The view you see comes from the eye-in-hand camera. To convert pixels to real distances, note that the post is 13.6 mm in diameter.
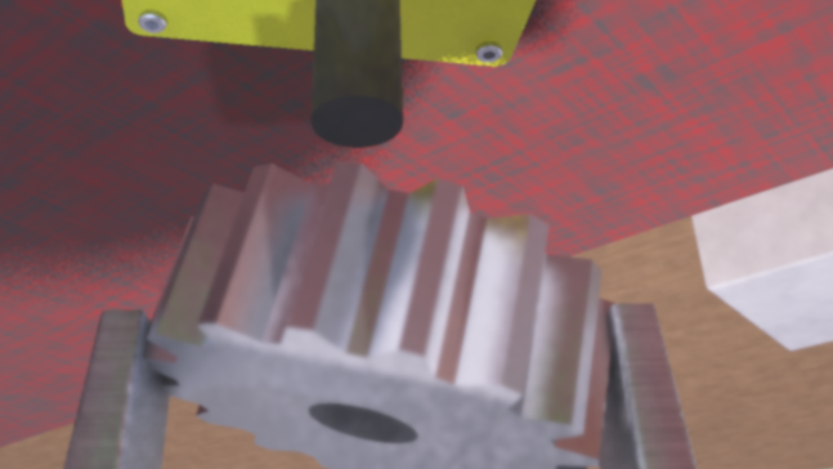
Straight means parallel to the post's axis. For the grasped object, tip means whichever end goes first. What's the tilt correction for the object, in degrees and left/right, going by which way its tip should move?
14° left

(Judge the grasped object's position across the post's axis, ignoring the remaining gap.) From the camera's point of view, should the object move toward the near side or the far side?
Toward the near side.

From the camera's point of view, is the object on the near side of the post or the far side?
The far side.

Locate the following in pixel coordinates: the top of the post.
[357, 122]

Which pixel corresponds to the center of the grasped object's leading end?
[397, 281]

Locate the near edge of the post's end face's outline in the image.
[356, 95]

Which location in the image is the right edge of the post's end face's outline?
[403, 122]

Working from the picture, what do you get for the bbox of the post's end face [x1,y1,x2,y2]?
[311, 95, 403, 147]

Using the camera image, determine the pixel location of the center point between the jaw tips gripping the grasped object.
[380, 335]

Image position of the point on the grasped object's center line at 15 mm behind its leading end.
[371, 386]

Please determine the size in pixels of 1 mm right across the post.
6.8

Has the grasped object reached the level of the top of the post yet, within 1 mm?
no

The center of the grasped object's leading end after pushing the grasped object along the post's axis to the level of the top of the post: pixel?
[394, 131]

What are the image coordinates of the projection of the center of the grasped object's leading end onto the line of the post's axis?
[356, 274]

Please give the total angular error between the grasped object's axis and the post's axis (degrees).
14°
